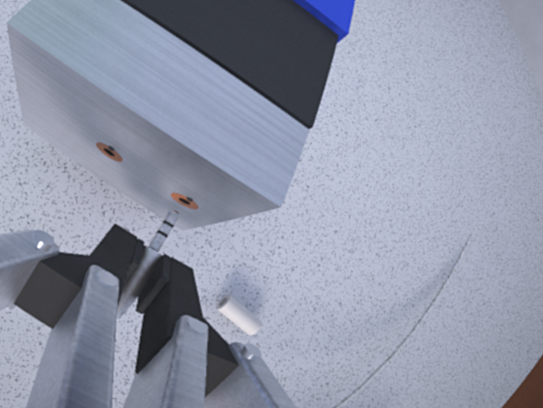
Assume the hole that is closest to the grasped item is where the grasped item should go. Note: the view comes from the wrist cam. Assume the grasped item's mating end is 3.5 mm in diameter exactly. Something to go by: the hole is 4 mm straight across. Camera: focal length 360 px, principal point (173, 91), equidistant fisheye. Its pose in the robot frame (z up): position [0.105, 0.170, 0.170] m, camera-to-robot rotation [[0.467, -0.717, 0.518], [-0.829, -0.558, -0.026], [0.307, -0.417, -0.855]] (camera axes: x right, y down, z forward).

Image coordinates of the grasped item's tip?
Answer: (175, 211)

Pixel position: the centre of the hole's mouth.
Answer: (184, 201)

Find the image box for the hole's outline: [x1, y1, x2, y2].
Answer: [178, 197, 190, 204]

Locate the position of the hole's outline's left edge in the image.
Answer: (178, 198)

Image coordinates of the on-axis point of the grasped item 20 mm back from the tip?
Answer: (142, 267)

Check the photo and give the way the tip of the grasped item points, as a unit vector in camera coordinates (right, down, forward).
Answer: [0.49, -0.73, 0.48]

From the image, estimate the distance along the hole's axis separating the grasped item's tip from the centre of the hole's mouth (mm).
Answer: 4

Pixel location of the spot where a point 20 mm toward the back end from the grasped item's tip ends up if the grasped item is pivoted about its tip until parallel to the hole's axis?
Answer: (143, 267)

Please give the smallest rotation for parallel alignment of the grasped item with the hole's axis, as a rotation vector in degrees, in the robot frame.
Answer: [0, 3, 0]

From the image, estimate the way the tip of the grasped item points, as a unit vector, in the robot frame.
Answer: [1.00, -0.01, 0.04]

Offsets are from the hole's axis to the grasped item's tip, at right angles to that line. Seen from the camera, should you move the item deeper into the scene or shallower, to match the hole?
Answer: Shallower

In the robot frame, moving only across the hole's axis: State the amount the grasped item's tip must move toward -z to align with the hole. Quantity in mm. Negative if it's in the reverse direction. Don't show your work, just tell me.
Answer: -2

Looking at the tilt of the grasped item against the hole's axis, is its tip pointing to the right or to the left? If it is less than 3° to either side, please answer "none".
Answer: none

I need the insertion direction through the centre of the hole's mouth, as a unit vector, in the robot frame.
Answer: [1.00, 0.00, 0.00]

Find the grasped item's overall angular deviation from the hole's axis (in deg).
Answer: 3
